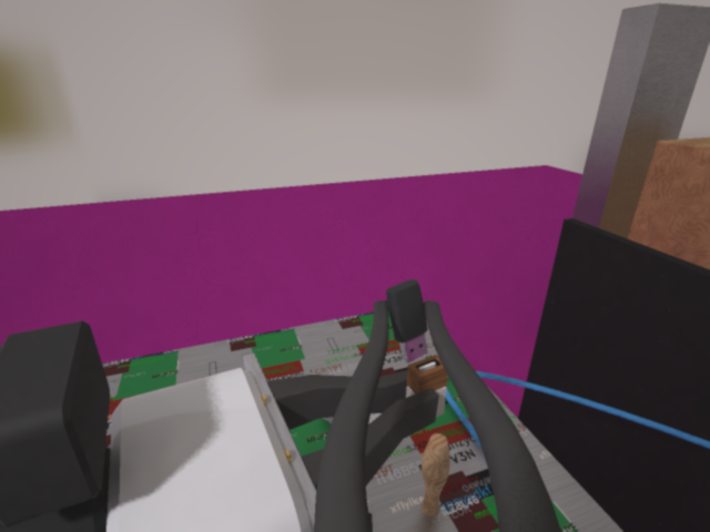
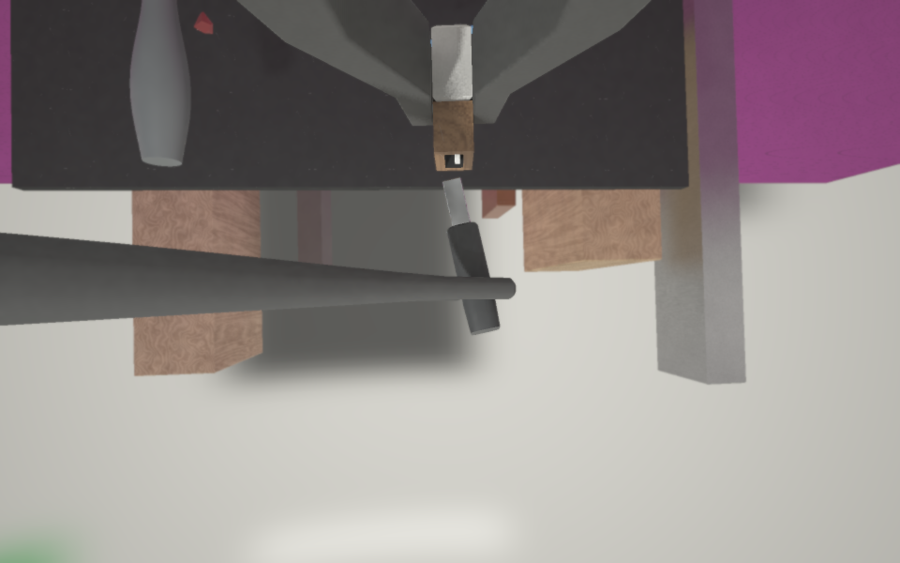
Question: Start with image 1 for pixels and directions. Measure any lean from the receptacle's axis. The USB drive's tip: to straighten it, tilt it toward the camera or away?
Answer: Away, by 4°.

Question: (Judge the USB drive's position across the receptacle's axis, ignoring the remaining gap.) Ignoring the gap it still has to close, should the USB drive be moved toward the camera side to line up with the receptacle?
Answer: No

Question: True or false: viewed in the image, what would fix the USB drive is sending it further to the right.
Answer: True

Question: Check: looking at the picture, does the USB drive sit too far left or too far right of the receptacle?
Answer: Too far left

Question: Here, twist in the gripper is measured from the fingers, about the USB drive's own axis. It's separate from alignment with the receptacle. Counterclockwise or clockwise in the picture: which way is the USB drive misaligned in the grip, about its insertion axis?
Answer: counterclockwise

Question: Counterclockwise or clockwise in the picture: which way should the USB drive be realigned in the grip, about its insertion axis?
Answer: clockwise

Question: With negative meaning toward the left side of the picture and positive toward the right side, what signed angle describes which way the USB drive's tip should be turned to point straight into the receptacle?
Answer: -12°

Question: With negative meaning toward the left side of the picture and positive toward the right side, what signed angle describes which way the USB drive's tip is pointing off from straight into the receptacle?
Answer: +12°

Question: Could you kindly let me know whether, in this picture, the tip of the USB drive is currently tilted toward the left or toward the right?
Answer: The tip is tilted toward the right.
